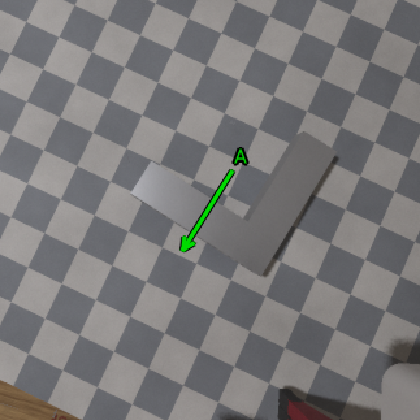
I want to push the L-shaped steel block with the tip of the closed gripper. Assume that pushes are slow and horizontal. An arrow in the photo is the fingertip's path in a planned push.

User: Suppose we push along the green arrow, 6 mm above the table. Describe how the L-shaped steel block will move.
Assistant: It slides, and turns counterclockwise by about 25° (seen from above).
